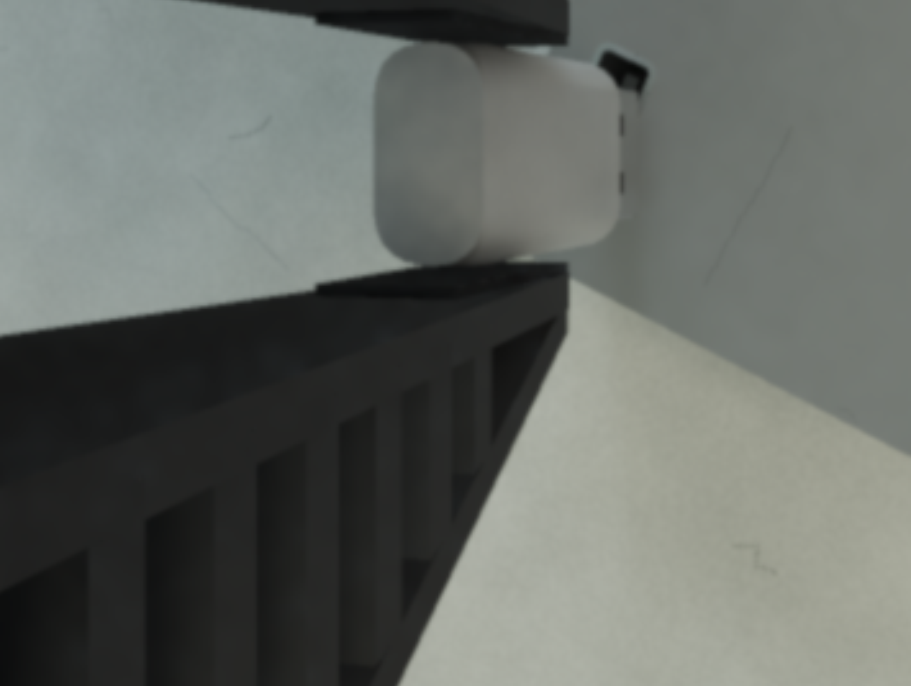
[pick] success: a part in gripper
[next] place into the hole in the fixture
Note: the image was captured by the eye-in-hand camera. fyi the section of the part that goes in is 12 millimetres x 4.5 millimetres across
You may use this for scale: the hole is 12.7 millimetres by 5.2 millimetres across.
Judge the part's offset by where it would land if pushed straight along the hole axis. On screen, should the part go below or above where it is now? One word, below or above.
above
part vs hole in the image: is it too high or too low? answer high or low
low
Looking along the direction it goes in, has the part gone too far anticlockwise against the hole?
Yes
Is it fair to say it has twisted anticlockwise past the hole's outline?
Yes
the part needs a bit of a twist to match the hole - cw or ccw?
cw
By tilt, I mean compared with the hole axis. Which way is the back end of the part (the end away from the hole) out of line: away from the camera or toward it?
Toward it
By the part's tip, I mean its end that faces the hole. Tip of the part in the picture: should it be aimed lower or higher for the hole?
higher
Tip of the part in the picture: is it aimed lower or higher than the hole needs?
lower
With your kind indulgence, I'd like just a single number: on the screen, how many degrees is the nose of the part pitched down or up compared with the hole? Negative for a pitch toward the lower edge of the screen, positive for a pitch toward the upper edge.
-5°
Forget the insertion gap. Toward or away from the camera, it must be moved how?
Away from the camera
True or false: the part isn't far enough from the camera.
True
